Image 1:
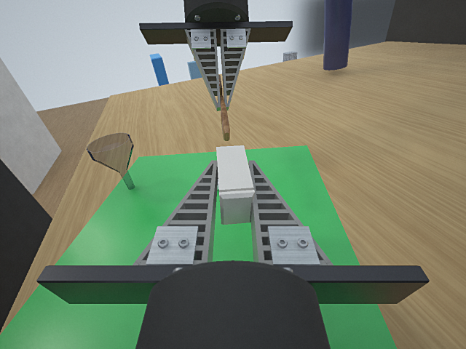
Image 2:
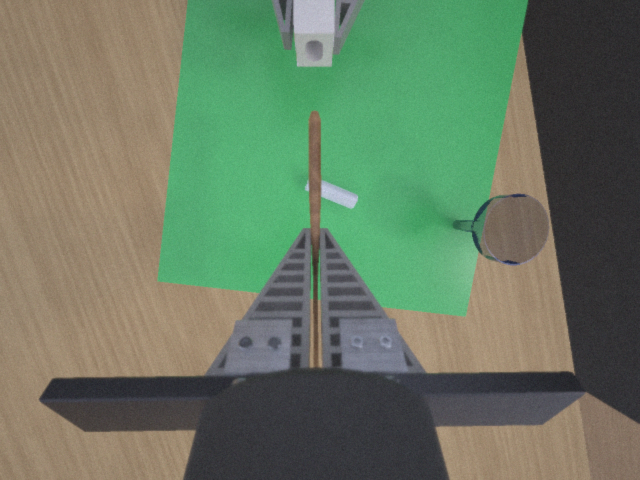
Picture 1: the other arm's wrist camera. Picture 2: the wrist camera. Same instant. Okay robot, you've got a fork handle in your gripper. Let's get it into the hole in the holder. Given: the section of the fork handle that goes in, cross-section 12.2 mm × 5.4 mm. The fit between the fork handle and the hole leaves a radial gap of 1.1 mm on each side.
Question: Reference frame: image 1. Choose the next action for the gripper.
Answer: It's lined up and straight, so push it straight in.

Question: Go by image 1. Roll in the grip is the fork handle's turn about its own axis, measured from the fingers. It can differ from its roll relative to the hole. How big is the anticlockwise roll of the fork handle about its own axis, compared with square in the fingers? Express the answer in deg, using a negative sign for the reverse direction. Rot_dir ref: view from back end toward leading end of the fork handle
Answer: 0
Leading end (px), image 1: (226, 137)
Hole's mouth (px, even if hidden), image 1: (230, 161)
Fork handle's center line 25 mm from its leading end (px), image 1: (224, 120)
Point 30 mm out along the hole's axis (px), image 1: (226, 135)
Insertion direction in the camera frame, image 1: [0.09, 0.67, -0.74]
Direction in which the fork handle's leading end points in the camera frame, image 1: [0.09, 0.67, -0.74]
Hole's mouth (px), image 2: (314, 51)
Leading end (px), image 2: (314, 114)
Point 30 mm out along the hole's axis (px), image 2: (314, 118)
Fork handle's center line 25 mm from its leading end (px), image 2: (314, 170)
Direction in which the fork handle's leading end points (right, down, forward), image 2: [-0.01, -1.00, 0.02]
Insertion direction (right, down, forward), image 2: [-0.01, -1.00, 0.02]
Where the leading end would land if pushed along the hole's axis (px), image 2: (314, 51)
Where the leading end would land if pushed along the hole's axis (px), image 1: (230, 161)
